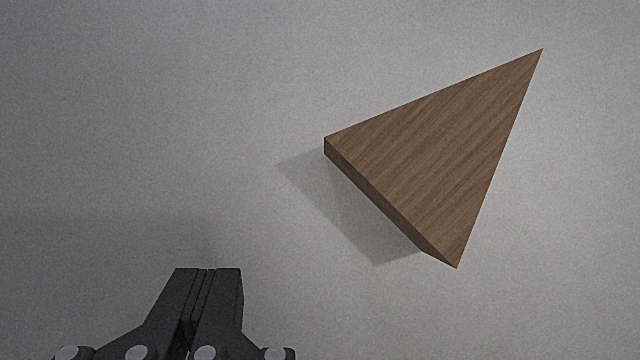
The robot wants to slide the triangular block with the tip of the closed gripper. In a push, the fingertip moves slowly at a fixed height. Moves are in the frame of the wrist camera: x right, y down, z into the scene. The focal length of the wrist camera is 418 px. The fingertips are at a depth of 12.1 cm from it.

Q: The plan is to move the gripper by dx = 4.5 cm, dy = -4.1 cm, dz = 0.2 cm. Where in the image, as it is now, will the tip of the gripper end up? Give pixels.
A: (367, 143)

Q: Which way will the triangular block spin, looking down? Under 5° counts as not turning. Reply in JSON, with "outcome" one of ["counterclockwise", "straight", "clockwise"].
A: {"outcome": "clockwise"}

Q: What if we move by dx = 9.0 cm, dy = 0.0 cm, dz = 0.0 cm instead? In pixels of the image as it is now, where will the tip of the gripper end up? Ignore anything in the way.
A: (523, 284)
